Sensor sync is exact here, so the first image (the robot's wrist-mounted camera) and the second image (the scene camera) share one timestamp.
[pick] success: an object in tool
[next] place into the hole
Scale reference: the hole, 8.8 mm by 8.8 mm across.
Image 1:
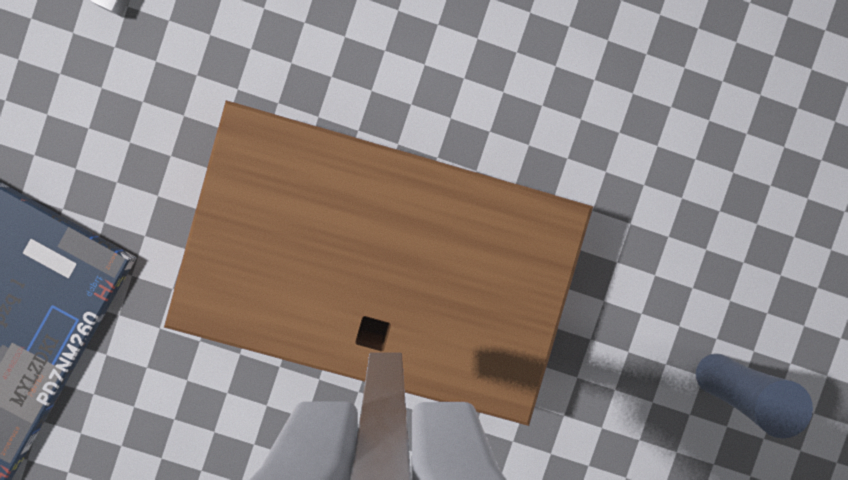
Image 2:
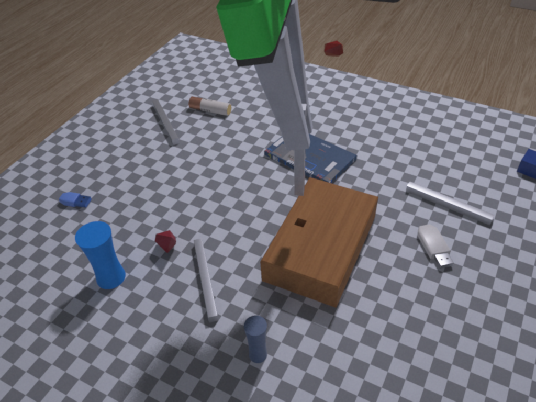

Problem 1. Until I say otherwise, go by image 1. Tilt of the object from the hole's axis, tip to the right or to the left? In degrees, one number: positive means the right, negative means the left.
0.0
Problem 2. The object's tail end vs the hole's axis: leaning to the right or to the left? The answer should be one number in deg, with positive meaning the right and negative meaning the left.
0.0
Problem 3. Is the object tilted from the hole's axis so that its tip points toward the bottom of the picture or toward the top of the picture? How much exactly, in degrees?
0.0°
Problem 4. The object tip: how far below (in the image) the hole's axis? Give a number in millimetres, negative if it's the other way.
1
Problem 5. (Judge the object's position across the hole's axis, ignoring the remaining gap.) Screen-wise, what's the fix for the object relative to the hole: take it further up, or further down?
Take it further up on the screen.
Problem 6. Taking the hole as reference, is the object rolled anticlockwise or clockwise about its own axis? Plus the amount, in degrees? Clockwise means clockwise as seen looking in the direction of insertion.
Anticlockwise, 15.3°
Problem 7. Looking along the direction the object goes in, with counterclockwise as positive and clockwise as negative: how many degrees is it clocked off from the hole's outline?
15.3°
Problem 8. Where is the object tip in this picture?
[385, 368]
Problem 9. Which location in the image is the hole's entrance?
[373, 333]
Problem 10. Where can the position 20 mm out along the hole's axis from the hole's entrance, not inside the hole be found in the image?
[371, 347]
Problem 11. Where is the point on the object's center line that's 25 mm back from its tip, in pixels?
[384, 397]
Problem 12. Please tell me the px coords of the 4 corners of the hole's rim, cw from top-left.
[362, 315], [391, 323], [383, 352], [354, 344]
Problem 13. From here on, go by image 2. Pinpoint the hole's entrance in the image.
[300, 222]
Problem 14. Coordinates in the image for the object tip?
[299, 192]
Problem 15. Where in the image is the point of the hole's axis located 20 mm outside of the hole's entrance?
[300, 206]
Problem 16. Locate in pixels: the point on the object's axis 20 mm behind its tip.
[299, 173]
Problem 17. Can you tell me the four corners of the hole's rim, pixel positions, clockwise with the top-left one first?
[297, 217], [307, 220], [303, 227], [293, 224]
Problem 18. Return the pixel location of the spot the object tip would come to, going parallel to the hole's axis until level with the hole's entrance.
[298, 225]
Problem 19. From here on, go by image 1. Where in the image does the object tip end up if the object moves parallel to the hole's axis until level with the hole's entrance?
[386, 336]
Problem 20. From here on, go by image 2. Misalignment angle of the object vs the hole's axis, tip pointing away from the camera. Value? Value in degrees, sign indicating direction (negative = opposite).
0.0
